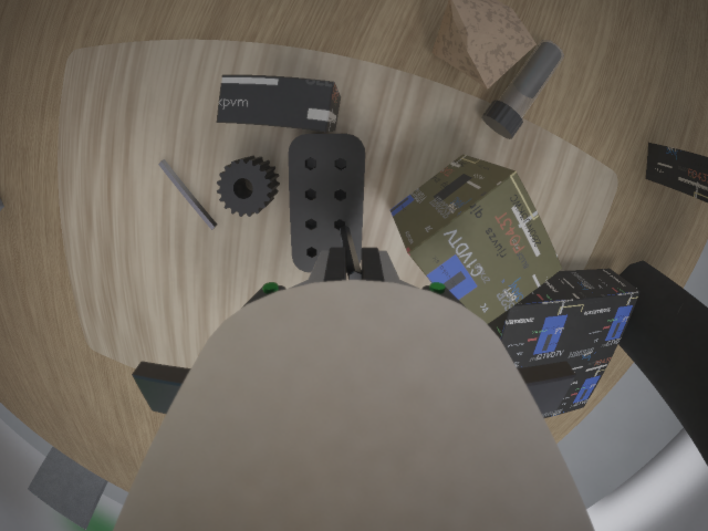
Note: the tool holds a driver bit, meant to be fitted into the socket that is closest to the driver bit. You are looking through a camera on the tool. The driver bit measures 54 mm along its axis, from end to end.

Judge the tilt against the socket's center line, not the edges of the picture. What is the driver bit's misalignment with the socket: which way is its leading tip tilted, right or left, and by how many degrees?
Left, 6 degrees

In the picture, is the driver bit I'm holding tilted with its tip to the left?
Yes

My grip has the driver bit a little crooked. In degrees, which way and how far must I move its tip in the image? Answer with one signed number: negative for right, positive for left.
-6°

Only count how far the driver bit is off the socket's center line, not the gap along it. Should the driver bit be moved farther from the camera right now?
No

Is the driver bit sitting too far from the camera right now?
Yes

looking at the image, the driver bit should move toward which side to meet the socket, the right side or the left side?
the left side
